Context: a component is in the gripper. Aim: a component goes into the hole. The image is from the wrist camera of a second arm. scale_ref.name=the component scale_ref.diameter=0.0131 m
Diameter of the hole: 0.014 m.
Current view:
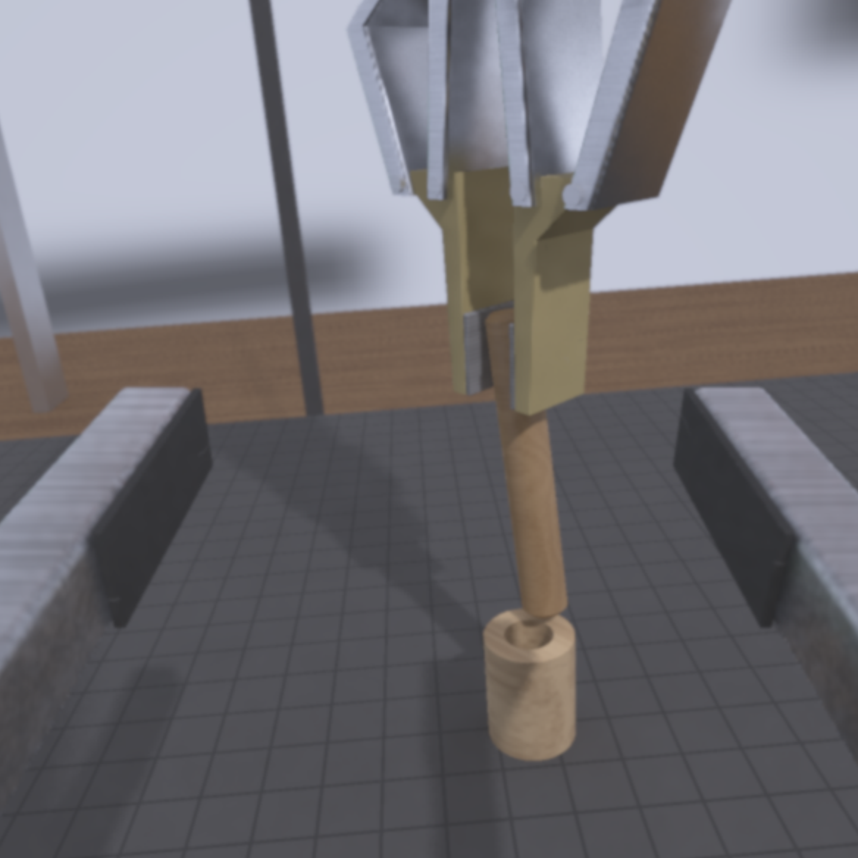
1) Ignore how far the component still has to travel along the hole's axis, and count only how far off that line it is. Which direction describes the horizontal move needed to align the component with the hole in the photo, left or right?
Left

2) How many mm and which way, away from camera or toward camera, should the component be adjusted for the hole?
7 mm toward the camera.

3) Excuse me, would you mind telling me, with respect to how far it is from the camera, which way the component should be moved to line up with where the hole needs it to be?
Nearer the camera

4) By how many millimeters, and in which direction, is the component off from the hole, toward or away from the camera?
7 mm away from the camera

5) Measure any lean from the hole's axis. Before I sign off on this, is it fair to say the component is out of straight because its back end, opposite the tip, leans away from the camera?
Yes

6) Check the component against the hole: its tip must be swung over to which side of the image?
Left

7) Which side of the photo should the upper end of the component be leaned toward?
The right.

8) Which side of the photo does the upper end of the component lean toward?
The left.
